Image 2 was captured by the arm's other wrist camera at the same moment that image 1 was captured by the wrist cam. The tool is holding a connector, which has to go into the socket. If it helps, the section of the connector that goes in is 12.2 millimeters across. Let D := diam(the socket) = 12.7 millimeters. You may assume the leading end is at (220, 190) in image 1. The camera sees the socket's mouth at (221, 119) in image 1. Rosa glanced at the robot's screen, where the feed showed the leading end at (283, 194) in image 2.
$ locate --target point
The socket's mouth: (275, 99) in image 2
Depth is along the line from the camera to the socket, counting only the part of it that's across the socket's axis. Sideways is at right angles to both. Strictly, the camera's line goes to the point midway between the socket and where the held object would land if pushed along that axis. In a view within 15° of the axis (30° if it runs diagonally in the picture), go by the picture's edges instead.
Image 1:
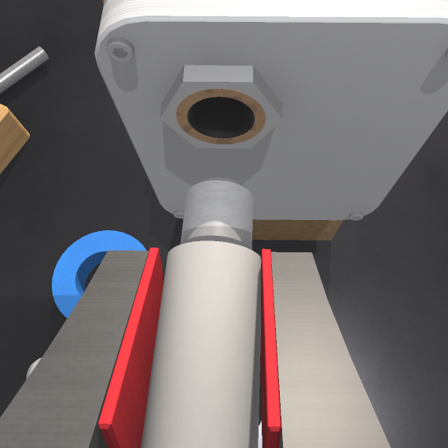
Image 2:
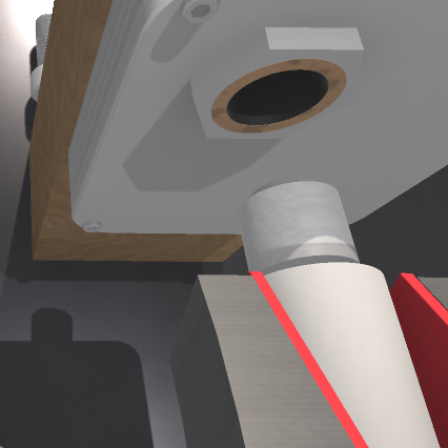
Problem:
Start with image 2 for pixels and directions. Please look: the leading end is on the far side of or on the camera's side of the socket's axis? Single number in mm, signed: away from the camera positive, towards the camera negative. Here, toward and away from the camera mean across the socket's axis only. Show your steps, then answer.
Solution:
Image 2: leading end at (283, 194), socket at (275, 99)
Image 1: leading end at (220, 190), socket at (221, 119)
Let g be the gap along the axis, d the offset away from image 2's camera, and s the offset to the right in image 2
s ≈ -1.6 mm
In image 2 it looks 12.8 mm out along the axis: 0.85 g + 0.53 d + 0.01 s = 12.8
In image 1 it looks 0.4 mm across the axis (right is positive): 0.6 d + 0.8 s = 0.4
Solving: g = 13.3 mm, d = 2.8 mm
=> 2.8

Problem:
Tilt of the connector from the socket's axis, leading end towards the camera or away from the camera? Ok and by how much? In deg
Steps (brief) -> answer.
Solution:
If it were straight, the connector would be seen about 66° from end-on
It's seen about 61° from end-on
Its tail end leans 66 - 61 = 5° towards the camera, so its leading end points away from the camera
=> 5 degrees away

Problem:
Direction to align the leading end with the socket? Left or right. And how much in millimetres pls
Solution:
1.6 mm right

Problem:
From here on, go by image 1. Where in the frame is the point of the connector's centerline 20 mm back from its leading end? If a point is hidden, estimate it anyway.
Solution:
(212, 295)

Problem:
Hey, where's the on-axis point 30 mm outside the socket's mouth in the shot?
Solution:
(215, 274)

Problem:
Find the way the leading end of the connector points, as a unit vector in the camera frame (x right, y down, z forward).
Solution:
[0.04, -0.89, 0.46]

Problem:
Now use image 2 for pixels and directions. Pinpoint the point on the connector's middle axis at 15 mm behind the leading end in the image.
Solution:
(309, 296)

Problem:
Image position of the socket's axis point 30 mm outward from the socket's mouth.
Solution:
(323, 306)

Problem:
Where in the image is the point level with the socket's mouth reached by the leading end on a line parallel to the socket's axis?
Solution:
(265, 113)

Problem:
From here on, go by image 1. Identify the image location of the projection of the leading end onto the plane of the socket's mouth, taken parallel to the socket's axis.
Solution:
(223, 129)

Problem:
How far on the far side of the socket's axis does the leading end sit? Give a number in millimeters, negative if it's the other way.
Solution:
3.2
